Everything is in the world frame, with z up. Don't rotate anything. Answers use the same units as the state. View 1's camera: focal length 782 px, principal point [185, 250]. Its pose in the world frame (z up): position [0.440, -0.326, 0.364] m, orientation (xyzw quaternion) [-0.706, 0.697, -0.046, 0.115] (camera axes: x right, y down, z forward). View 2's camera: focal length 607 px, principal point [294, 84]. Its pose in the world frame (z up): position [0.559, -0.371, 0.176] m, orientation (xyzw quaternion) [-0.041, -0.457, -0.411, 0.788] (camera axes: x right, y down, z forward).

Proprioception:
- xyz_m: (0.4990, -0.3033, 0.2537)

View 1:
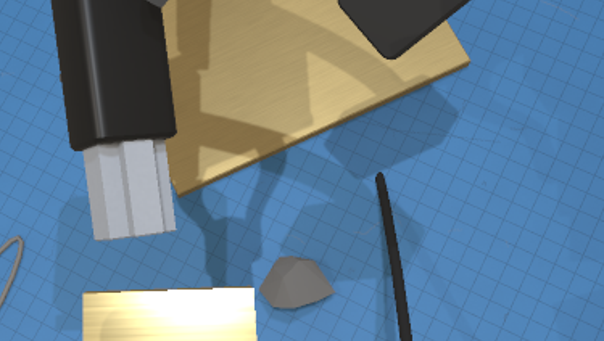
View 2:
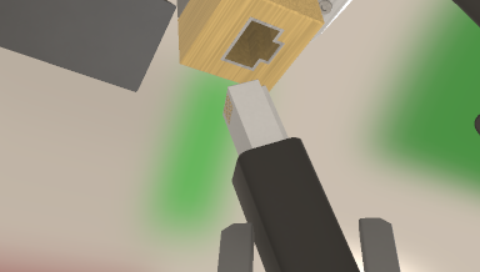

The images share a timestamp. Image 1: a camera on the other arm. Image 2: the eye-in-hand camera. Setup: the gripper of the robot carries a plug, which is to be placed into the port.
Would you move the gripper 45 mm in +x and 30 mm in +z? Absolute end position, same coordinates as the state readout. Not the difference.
(0.5440, -0.3033, 0.2837)
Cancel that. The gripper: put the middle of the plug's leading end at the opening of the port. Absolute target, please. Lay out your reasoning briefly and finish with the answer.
Now at (0.4990, -0.3033, 0.2537)
Move by (-0.0117, -0.0060, 0.0018)
x: 0.4990 - 0.0117 = 0.4873
y: -0.3033 - 0.0060 = -0.3093
z: 0.2537 + 0.0018 = 0.2555
Final answer: (0.4873, -0.3093, 0.2555)
